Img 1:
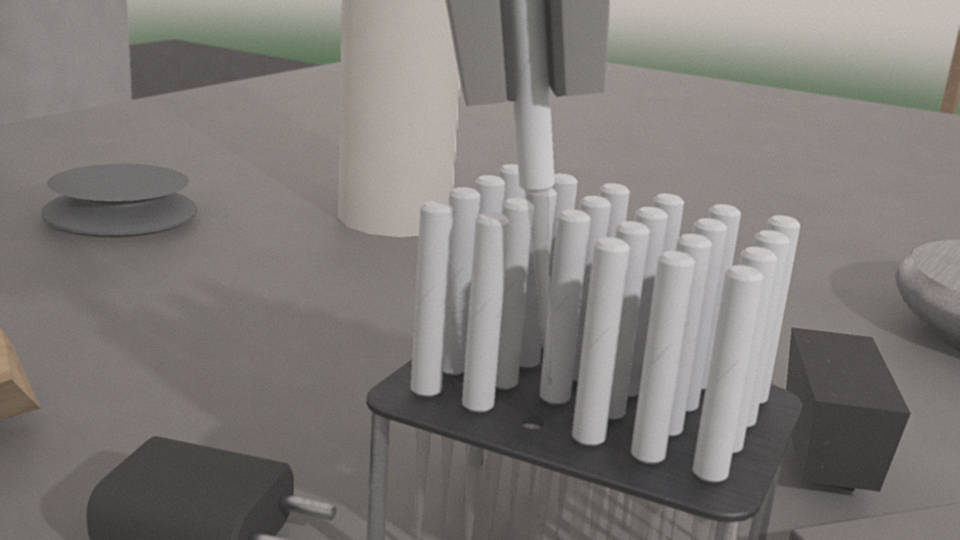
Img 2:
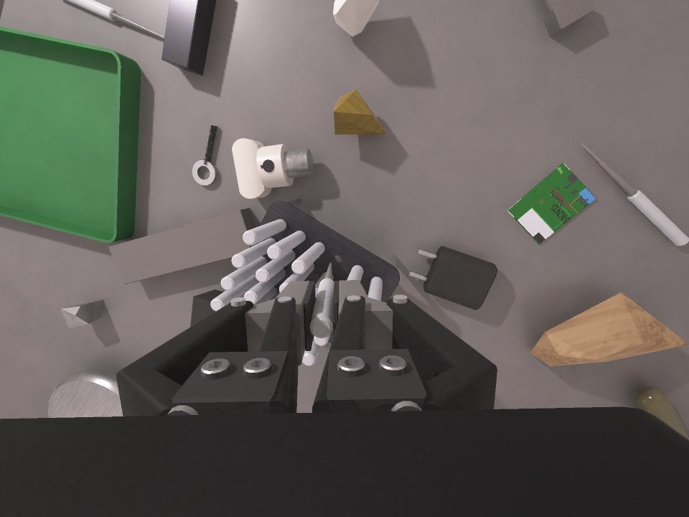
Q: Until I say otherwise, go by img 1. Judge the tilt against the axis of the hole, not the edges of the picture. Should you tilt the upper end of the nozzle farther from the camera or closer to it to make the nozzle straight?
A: farther
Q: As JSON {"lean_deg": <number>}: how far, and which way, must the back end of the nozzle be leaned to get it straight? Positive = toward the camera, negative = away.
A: {"lean_deg": -3.4}
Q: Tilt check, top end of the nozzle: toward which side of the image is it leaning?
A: Left
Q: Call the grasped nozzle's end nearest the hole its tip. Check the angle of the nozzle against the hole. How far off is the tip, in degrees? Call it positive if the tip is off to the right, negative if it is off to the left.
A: +8.3°
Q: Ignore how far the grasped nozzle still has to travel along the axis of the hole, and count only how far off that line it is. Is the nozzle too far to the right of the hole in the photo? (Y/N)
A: Y
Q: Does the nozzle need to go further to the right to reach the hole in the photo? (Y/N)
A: N
